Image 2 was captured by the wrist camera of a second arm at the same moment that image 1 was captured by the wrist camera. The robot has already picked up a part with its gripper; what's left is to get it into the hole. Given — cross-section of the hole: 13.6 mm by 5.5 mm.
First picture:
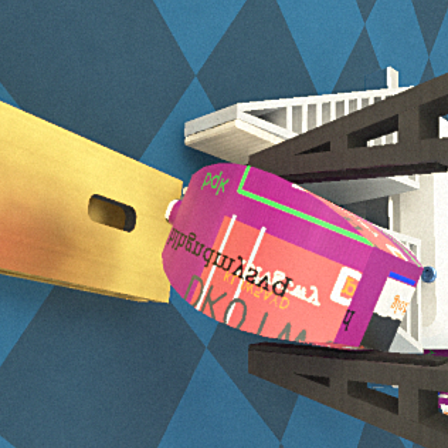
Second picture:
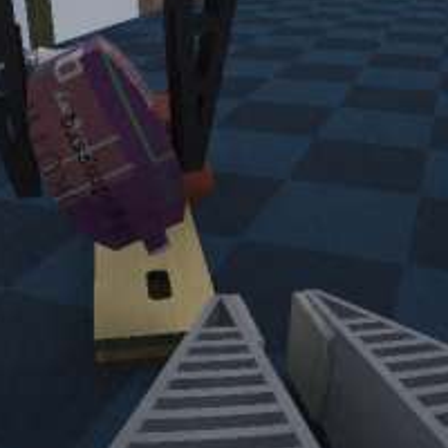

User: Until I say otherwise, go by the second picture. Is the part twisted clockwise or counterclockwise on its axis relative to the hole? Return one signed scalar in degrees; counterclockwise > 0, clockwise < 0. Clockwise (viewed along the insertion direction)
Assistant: 1
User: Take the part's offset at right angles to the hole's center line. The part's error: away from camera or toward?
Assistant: Toward the camera.
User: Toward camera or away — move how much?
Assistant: 6 mm away from the camera.
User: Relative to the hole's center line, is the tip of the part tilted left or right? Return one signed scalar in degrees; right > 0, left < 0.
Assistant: 21
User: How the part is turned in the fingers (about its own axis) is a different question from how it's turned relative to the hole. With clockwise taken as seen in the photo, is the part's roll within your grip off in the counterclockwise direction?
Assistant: No
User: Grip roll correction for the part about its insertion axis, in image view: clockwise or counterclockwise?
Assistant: counterclockwise
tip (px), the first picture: [188, 216]
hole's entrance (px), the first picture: [113, 213]
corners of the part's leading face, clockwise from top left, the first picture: [171, 196], [213, 212], [204, 235], [162, 221]
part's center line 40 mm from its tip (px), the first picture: [357, 292]
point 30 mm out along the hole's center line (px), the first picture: [235, 206]
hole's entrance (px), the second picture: [158, 284]
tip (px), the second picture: [157, 240]
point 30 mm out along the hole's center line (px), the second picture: [150, 166]
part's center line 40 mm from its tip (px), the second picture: [75, 76]
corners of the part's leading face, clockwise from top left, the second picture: [145, 232], [165, 224], [170, 248], [149, 257]
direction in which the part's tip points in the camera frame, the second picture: [0.43, 0.84, 0.32]
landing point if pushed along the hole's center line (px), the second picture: [161, 297]
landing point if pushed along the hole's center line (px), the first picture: [133, 219]
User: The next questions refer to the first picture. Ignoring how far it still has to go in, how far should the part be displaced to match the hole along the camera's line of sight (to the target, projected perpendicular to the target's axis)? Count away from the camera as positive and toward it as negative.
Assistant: -6 mm
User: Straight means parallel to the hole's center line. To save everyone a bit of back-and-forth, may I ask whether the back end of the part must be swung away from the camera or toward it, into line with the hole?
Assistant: Away
